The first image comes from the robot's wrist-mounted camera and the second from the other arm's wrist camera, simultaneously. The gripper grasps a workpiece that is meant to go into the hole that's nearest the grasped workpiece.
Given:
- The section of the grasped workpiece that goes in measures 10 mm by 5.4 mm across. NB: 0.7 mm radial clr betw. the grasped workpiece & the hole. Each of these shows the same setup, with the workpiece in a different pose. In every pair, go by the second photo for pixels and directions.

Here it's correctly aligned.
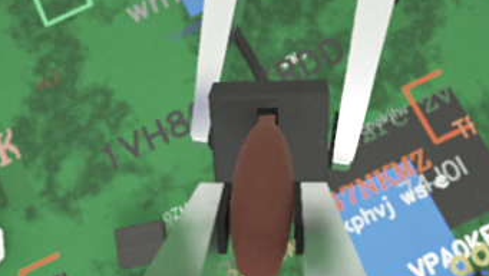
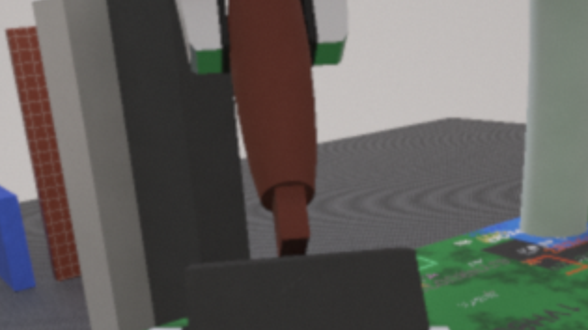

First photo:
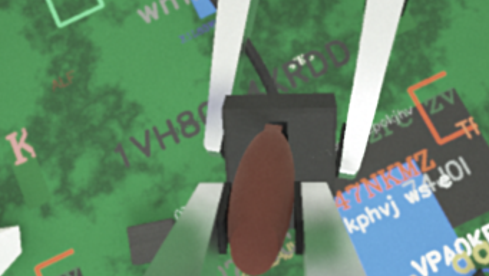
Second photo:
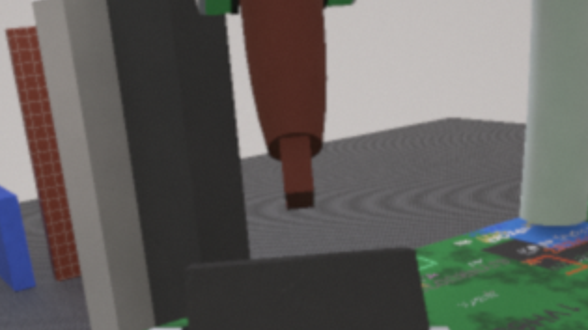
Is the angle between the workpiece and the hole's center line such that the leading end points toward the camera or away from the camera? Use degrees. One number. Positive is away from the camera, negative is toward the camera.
6
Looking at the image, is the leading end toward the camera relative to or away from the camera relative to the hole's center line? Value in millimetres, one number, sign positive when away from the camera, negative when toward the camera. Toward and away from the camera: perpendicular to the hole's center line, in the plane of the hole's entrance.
-4.5
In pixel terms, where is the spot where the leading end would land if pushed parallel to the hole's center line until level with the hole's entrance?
(308, 262)

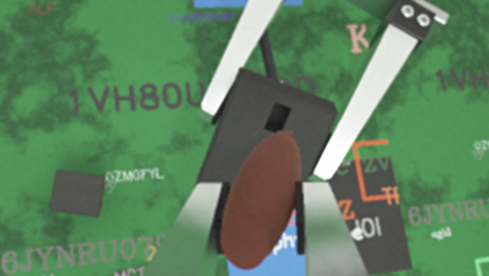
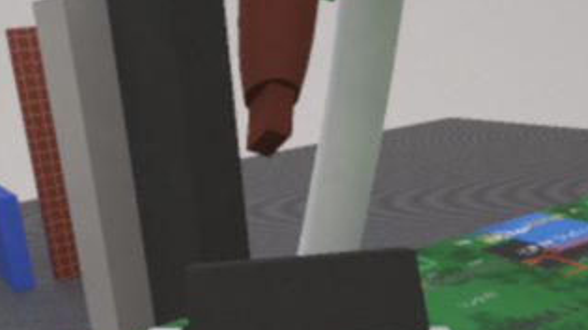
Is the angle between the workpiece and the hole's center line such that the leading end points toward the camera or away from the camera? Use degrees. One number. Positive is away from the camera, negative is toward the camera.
-1
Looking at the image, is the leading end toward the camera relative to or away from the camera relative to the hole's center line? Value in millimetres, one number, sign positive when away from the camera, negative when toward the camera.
-0.8
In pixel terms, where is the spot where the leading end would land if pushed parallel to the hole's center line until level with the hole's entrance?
(284, 272)

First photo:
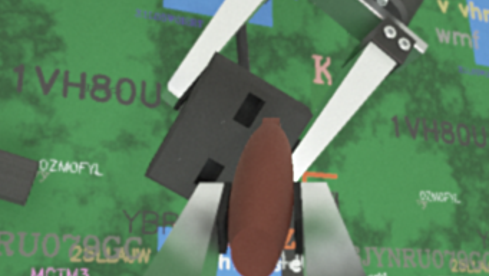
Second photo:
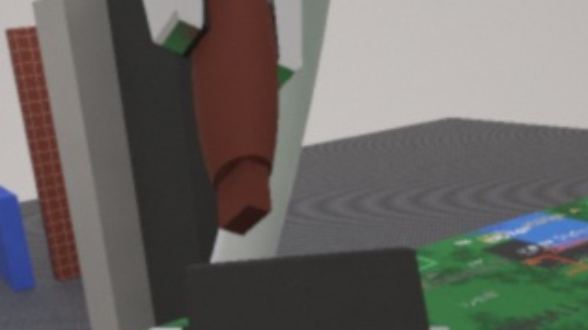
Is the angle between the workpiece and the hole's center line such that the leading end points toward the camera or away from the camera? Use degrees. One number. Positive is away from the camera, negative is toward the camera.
-10
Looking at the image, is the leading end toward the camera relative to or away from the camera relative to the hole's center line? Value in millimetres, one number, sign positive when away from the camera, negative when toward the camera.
-0.7
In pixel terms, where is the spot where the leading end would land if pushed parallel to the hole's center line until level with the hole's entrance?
(251, 276)
